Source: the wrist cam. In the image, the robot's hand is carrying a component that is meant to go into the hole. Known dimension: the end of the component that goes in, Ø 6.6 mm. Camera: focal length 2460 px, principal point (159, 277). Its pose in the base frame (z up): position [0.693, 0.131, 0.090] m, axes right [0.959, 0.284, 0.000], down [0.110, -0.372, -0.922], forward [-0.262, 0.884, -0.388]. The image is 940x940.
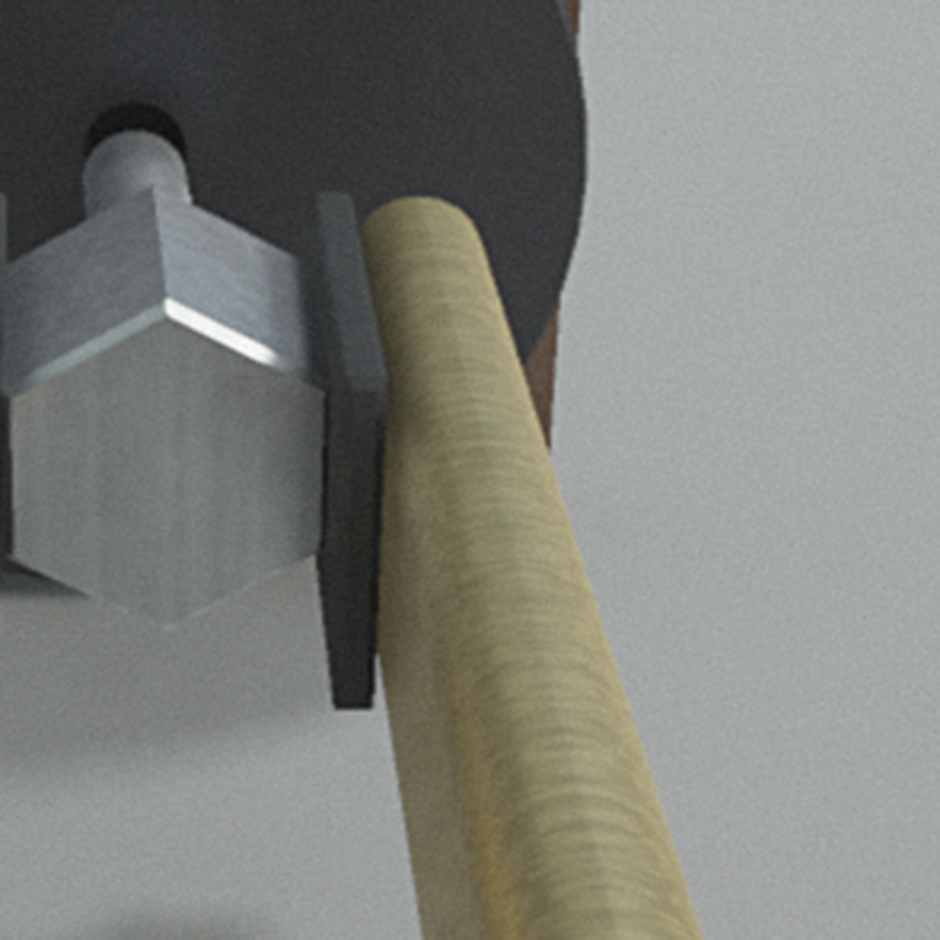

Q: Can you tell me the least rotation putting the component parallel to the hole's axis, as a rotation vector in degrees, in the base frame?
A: [-2, -1, -3]
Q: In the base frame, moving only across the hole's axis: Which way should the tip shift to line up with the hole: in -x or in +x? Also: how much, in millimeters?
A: 0.0 mm
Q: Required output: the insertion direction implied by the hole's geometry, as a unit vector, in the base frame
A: [-0.28, 0.96, 0.00]
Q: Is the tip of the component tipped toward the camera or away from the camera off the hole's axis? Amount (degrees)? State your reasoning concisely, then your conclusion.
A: If it were straight, the component would be seen about 21° from end-on
It's seen about 23° from end-on
Its rear end leans 23 - 21 = 2° away from the camera, so its tip points toward the camera
So: toward, 2°
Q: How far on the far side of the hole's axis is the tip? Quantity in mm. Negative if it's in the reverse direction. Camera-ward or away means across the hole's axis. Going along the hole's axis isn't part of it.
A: 0.1
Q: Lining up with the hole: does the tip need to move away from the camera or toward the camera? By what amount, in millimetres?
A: toward, 0.1 mm
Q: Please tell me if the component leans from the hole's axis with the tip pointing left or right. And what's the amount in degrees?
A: left, 3°
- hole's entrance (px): (134, 151)
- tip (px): (134, 179)
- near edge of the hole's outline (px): (136, 102)
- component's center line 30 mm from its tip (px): (158, 397)
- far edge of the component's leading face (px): (133, 225)
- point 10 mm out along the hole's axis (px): (133, 206)
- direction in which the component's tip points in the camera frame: [-0.05, -0.42, 0.90]
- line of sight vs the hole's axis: 20°
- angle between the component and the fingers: 4°
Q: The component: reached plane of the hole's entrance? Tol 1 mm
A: no
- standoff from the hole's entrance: 5.0 mm
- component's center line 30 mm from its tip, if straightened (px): (129, 378)
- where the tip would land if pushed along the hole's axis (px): (135, 152)
